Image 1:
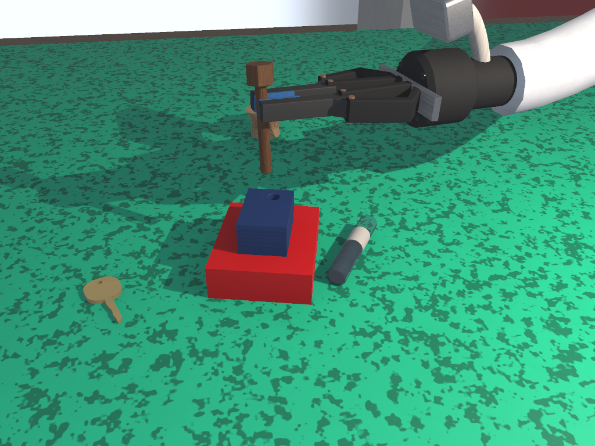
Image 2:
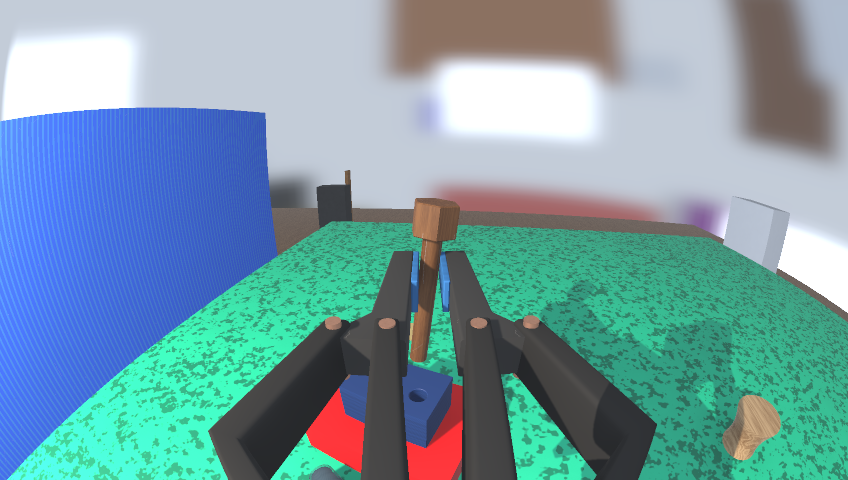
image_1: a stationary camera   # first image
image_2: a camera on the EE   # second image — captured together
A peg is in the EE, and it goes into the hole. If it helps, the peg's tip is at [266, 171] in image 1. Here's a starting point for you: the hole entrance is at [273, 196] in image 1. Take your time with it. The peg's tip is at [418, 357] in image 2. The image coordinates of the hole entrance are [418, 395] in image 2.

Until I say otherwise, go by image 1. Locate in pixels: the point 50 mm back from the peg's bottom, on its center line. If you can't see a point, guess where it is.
[262, 108]
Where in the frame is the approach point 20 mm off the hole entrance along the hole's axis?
[273, 174]
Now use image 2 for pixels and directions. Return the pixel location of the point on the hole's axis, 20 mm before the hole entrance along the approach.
[417, 369]
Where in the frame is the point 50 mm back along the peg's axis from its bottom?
[428, 272]
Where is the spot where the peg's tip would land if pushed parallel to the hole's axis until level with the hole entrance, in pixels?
[418, 388]
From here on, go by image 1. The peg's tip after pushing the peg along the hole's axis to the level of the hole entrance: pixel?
[266, 197]
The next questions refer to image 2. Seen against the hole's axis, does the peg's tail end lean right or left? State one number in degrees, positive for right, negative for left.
6.0
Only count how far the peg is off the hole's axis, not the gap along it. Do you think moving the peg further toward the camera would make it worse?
No
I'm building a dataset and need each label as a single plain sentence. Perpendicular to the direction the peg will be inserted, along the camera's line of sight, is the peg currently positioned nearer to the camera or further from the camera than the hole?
It is positioned further from the camera.
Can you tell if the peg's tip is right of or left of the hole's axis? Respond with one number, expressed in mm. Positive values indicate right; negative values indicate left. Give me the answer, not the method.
0.4
